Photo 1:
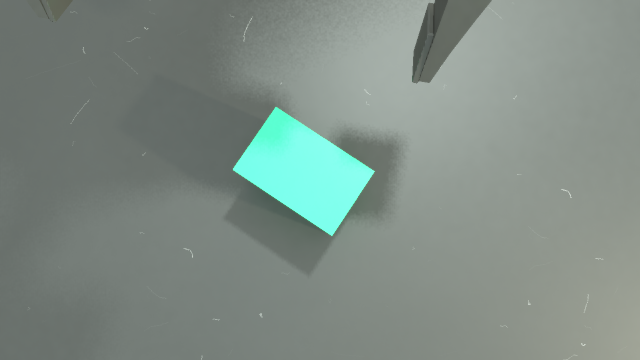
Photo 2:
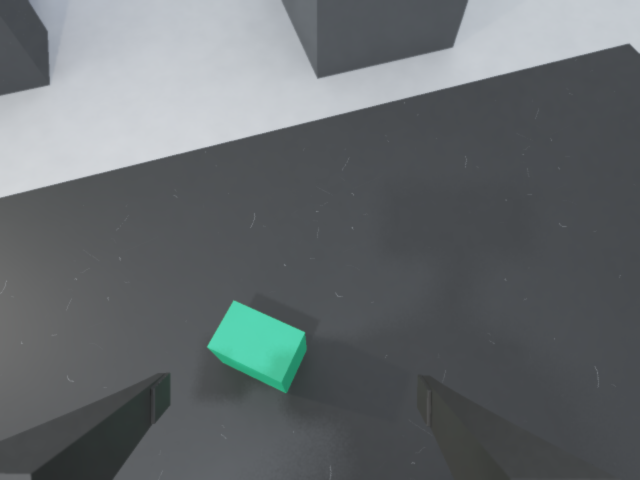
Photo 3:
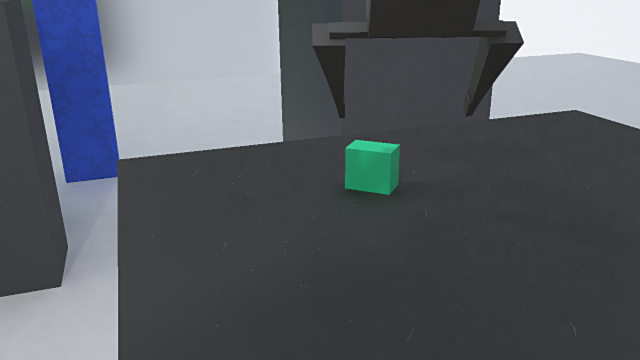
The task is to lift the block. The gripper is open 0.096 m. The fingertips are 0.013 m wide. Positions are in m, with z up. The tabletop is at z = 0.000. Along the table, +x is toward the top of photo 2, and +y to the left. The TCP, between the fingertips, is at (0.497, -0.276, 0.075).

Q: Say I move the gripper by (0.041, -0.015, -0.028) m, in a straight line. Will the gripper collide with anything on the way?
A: No

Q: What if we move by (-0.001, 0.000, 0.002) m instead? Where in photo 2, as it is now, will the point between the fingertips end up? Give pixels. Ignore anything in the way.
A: (293, 392)

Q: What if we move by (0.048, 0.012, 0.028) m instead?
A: (262, 246)
